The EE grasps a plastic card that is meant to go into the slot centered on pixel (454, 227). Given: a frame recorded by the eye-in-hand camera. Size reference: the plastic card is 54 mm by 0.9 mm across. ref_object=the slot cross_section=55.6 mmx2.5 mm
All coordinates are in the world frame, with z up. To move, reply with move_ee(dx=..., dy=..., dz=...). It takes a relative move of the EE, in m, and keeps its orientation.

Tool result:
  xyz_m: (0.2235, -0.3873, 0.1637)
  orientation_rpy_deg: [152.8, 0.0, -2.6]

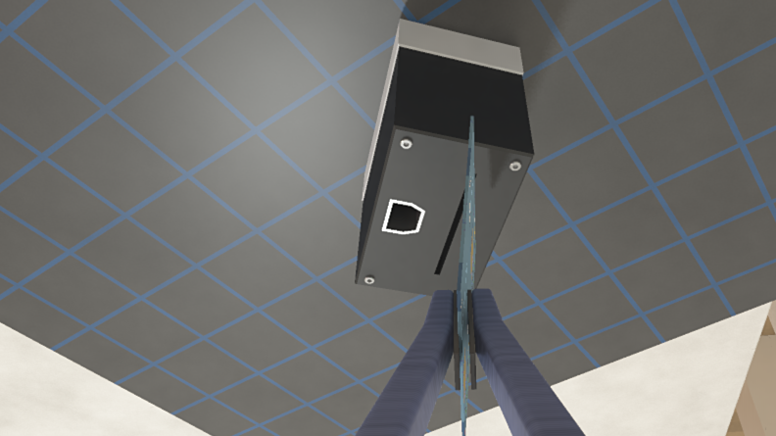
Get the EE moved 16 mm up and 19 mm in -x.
move_ee(dx=-0.0190, dy=0.0000, dz=0.0160)
